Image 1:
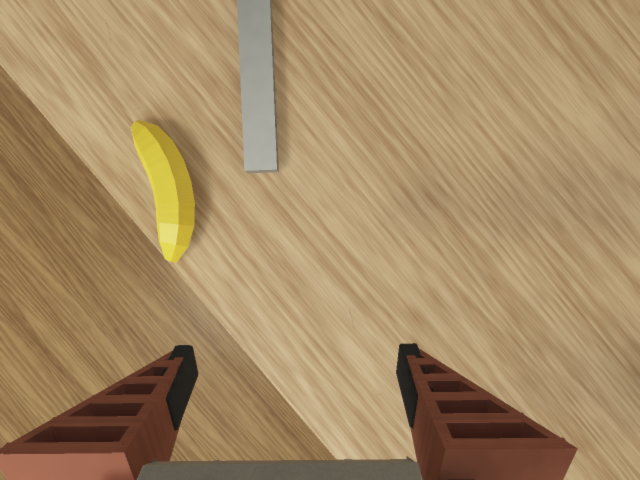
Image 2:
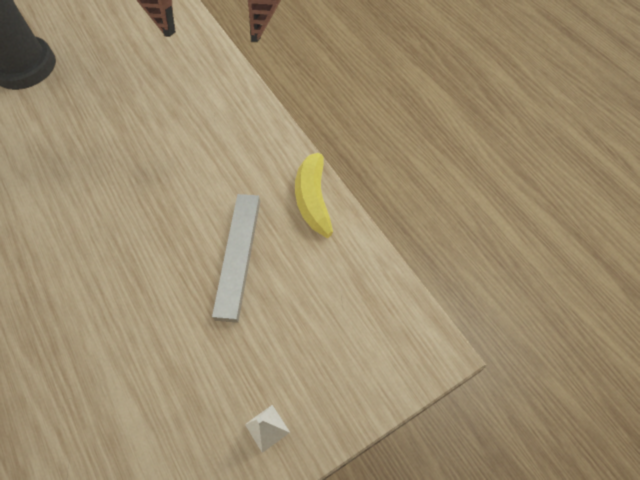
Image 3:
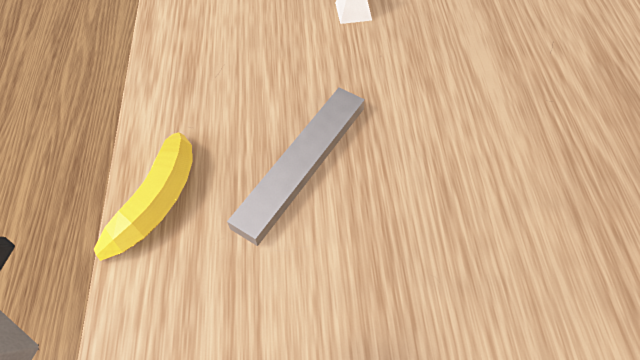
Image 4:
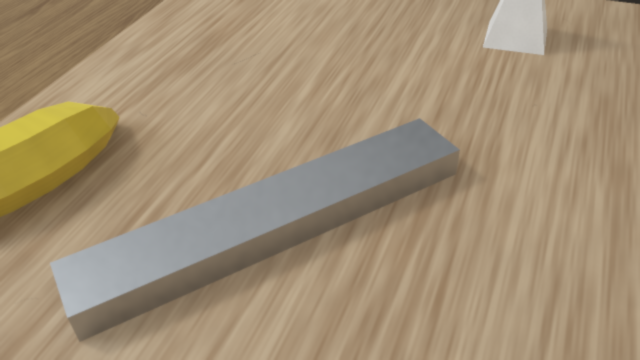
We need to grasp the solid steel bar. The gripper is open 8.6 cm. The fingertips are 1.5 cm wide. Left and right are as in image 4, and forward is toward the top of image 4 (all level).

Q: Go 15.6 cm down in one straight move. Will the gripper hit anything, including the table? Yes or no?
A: Yes
